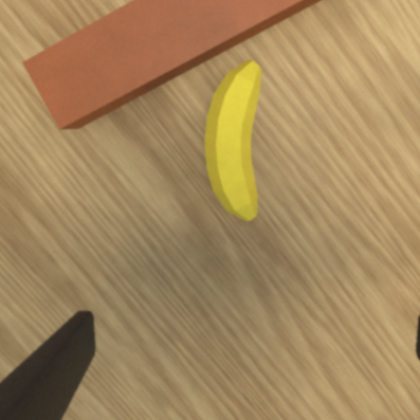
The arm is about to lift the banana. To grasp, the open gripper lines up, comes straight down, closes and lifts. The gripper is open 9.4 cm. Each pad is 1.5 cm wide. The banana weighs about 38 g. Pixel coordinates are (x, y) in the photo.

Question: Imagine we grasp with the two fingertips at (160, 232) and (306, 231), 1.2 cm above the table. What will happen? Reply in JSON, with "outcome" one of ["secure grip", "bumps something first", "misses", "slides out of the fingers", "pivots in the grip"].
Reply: {"outcome": "misses"}
